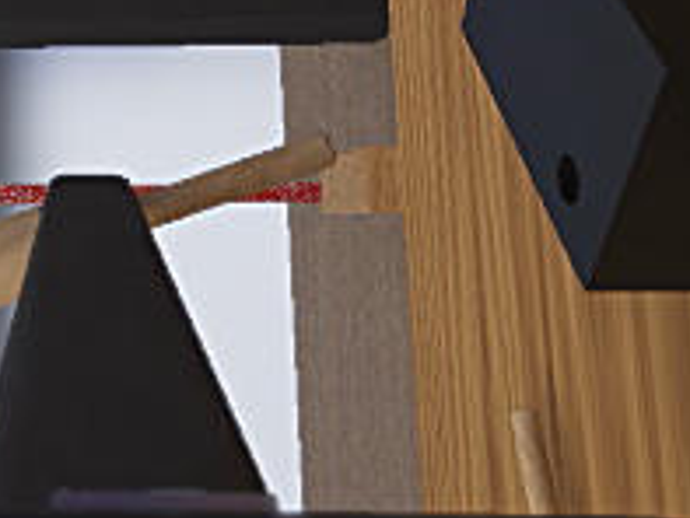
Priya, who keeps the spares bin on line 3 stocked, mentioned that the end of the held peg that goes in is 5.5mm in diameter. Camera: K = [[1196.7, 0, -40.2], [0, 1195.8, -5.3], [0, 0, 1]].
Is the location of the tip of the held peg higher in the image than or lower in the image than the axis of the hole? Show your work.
Leading end at [330, 147], hole at [568, 179]
Gap along the axis ≈ 34.2 mm
Pushed straight in, it lands at [568, 146]
Its miss has a component of 33.2 px up in the image
Scale that way ≈ 6.92 px/mm
Offset = 33.2 / 6.92 = 4.8 mm
=> Higher

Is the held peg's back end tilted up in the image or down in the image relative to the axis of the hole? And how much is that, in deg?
Down, 19°

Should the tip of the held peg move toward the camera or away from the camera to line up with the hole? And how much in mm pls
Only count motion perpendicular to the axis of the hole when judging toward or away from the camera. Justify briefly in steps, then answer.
Leading end at [330, 147], hole at [568, 179]
Gap along the axis ≈ 34.2 mm
Pushed straight in, it lands at [568, 146]
Its miss has a component of 3.2 px toward the camera
Scale that way ≈ 2.9 px/mm
Offset = 3.2 / 2.9 = 1.1 mm
=> Away, 1.1 mm
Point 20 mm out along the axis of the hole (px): [427, 180]
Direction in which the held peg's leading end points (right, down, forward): [0.94, -0.34, -0.05]
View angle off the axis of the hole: 68°
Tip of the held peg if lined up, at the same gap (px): [330, 180]
